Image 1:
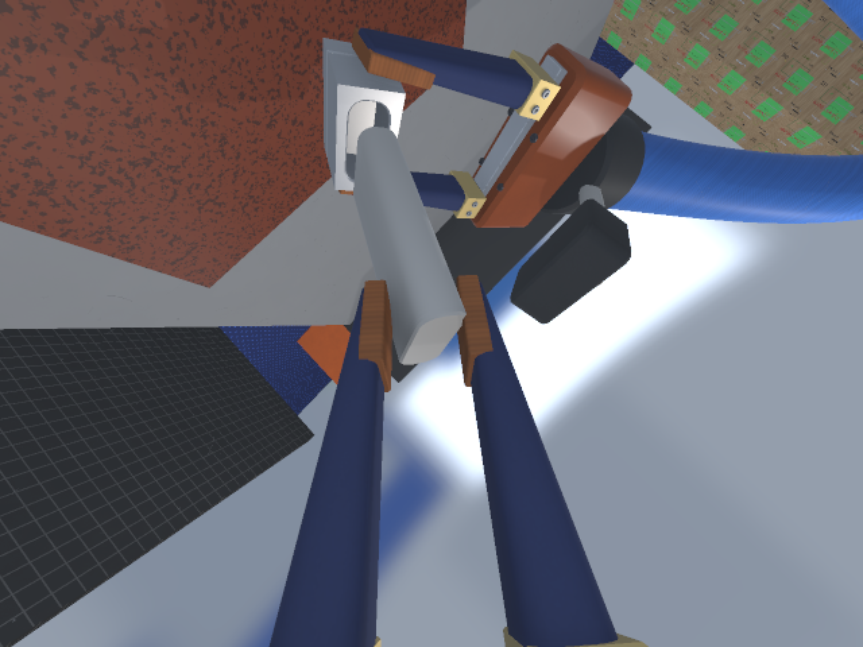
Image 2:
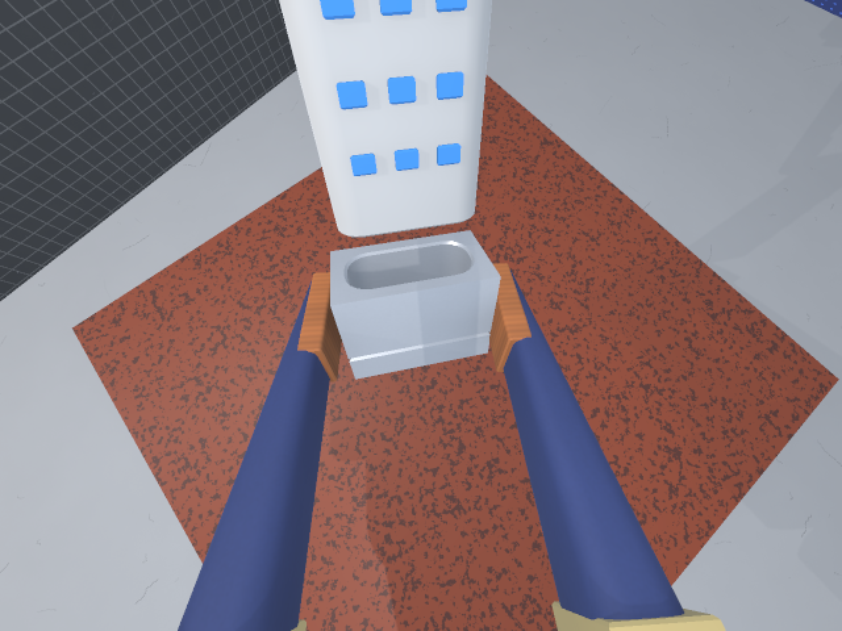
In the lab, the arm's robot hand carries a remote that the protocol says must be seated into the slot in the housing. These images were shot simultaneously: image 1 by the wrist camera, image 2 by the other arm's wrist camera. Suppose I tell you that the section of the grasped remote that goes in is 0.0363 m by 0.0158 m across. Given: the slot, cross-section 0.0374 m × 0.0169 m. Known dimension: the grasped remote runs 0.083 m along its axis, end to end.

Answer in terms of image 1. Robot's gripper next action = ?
It's lined up and straight, so slide it straight in.
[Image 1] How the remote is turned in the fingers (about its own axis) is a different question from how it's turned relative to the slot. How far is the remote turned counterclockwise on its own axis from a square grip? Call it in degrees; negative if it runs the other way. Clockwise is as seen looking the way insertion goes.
-17
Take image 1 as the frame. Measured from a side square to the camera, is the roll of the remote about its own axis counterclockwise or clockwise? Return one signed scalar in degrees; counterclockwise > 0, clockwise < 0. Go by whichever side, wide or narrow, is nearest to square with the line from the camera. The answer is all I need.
-23
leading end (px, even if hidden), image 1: [373, 168]
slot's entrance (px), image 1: [366, 147]
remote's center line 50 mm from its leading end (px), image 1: [404, 261]
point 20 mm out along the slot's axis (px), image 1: [376, 177]
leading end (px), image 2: [406, 217]
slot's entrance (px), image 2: [409, 263]
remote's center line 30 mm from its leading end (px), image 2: [394, 77]
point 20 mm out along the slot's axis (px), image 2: [403, 198]
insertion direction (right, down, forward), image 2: [0.05, 0.71, 0.70]
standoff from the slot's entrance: 14.7 mm
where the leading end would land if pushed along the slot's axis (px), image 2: [410, 262]
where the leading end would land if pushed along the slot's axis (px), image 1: [366, 146]
